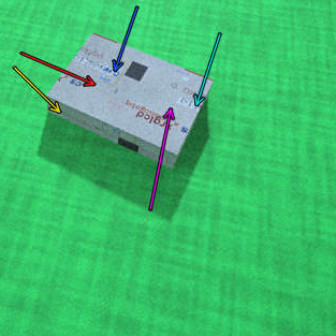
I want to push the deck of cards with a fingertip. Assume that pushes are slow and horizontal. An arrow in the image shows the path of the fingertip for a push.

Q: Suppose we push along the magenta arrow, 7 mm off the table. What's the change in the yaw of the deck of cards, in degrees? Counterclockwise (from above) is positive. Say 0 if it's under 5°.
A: 34
